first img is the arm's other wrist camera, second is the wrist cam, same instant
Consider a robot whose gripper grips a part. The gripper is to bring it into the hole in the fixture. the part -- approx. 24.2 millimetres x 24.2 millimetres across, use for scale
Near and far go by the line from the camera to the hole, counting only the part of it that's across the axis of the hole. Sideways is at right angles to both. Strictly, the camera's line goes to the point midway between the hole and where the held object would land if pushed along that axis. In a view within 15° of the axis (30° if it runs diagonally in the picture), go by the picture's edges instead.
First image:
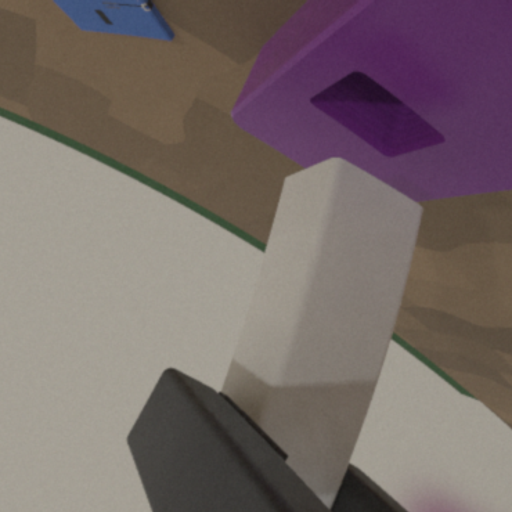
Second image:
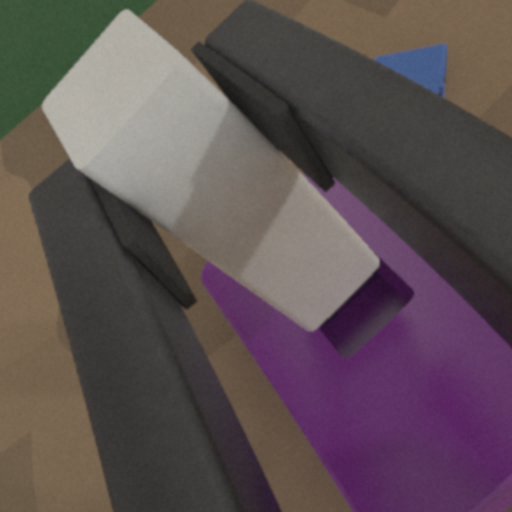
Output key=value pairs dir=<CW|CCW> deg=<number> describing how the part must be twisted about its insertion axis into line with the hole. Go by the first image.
dir=CCW deg=3
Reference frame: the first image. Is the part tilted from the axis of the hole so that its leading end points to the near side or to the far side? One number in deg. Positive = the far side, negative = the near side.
0
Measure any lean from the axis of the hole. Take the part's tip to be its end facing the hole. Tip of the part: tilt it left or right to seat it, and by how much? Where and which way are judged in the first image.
Right by 9°
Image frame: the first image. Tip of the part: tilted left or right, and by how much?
Left by 9°
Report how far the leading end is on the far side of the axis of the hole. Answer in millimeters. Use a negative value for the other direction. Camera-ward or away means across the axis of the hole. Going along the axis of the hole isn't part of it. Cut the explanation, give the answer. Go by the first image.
+4
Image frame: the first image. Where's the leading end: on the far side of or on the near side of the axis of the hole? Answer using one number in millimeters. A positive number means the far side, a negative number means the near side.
+4
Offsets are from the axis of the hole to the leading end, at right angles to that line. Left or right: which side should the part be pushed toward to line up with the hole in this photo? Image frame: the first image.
left
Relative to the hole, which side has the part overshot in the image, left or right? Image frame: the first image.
Right
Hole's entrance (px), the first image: [375, 118]
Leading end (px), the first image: [352, 192]
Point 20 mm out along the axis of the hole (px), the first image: [345, 191]
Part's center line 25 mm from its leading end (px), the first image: [325, 297]
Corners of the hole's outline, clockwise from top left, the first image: [306, 100], [357, 68], [449, 141], [387, 158]
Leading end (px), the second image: [320, 268]
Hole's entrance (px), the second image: [356, 299]
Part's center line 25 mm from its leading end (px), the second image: [277, 229]
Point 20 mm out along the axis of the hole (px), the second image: [334, 262]
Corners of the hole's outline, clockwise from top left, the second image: [298, 304], [363, 242], [417, 293], [345, 361]
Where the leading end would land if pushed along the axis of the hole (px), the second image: [341, 300]
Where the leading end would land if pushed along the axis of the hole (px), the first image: [378, 129]
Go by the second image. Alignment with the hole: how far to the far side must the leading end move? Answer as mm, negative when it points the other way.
-3
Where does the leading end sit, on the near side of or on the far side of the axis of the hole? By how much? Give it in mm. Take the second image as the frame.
Far side, 3 mm
